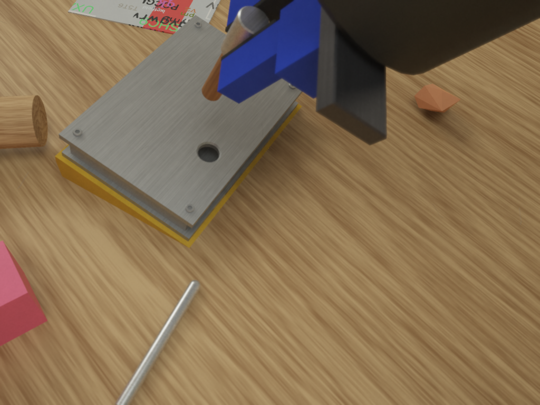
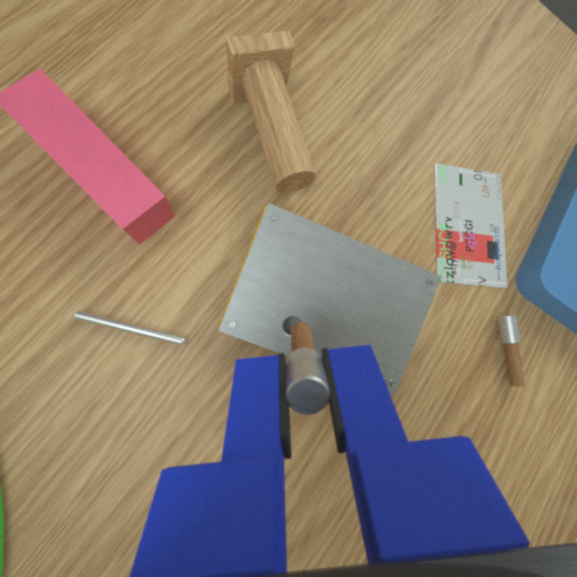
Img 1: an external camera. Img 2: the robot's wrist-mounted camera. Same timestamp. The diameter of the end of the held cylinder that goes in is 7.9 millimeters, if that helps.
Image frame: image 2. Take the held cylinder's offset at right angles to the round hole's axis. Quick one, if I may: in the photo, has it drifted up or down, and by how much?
Up, 5 mm

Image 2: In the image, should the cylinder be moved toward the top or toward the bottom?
Bottom

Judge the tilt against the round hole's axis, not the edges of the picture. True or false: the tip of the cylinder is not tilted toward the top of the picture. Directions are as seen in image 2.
False

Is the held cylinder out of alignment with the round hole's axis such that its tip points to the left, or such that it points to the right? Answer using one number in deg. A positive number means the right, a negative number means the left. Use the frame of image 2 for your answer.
5

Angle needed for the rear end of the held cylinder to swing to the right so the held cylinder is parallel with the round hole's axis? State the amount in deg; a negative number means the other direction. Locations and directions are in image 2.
5
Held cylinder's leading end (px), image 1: [211, 92]
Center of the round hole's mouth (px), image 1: [209, 152]
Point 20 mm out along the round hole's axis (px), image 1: [215, 126]
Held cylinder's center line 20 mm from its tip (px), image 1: [228, 64]
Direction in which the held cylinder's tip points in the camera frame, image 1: [-0.40, 0.34, 0.85]
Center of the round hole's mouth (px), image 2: [292, 326]
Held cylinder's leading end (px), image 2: [300, 330]
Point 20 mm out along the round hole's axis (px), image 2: [296, 333]
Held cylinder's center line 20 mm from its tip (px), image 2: [303, 352]
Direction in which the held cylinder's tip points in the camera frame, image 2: [-0.01, -0.24, 0.97]
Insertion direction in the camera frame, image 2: [-0.10, -0.05, 0.99]
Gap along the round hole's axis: 41 mm
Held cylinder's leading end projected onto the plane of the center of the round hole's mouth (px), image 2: [290, 316]
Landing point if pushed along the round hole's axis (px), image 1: [197, 150]
